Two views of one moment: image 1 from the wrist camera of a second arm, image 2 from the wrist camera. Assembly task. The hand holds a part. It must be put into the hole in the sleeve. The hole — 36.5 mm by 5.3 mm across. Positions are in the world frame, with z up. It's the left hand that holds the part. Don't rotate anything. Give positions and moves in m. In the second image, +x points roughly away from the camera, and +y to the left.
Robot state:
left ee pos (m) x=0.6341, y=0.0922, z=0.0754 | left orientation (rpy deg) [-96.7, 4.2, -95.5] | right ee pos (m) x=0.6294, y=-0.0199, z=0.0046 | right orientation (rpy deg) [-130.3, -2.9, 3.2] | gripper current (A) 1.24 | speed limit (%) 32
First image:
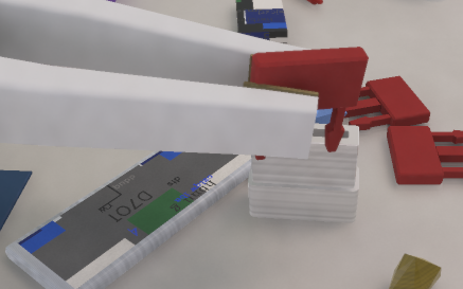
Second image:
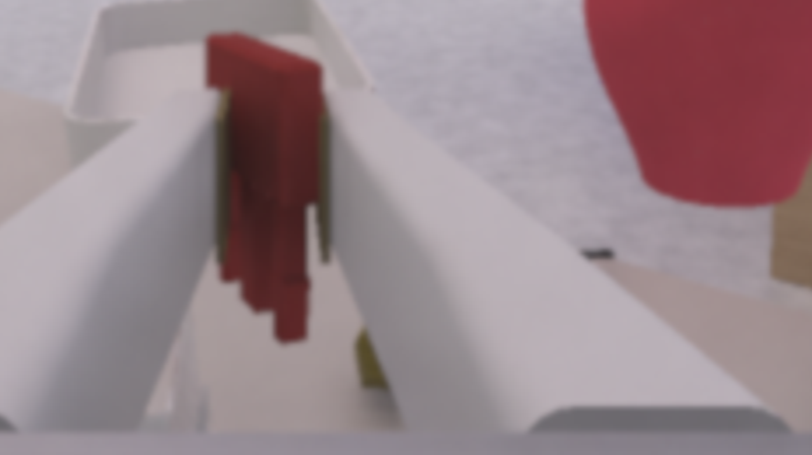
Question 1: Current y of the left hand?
0.0922 m
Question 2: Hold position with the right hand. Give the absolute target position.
x=0.6294, y=-0.0199, z=0.0046
